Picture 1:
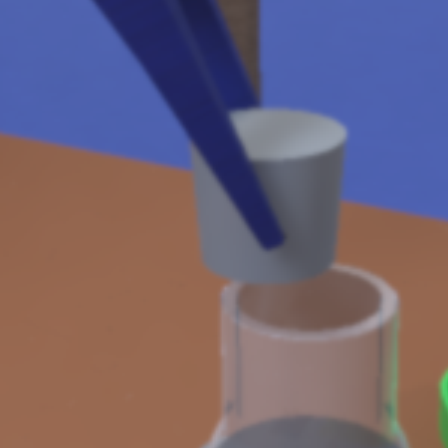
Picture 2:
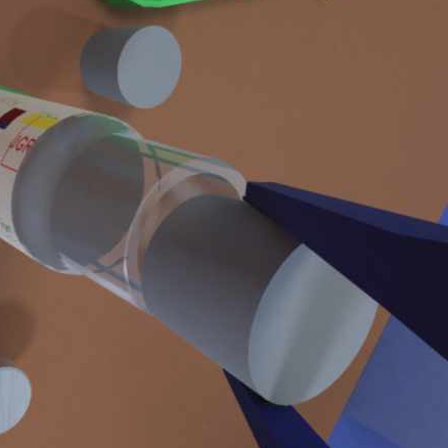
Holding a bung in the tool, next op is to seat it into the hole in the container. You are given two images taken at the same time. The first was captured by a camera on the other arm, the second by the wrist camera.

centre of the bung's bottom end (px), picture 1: [268, 255]
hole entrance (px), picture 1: [309, 297]
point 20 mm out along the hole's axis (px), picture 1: [309, 215]
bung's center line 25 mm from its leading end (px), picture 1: [267, 150]
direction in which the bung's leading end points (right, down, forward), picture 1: [0.03, 0.94, 0.33]
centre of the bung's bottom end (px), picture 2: [195, 261]
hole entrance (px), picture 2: [192, 241]
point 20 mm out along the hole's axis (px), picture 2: [264, 272]
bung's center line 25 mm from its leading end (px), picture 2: [298, 308]
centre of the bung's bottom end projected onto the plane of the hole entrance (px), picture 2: [163, 246]
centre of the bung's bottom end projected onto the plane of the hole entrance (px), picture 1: [268, 296]

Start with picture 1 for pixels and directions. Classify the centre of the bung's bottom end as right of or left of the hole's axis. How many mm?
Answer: left, 9.1 mm

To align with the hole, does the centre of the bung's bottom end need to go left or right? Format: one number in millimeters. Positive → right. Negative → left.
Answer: 9.1

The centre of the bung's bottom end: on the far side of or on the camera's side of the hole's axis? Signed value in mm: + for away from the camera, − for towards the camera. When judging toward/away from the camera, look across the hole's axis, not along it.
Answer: 0.6

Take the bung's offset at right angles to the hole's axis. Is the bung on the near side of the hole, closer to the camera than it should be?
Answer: No

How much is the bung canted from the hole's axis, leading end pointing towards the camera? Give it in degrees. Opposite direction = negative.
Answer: 0.0
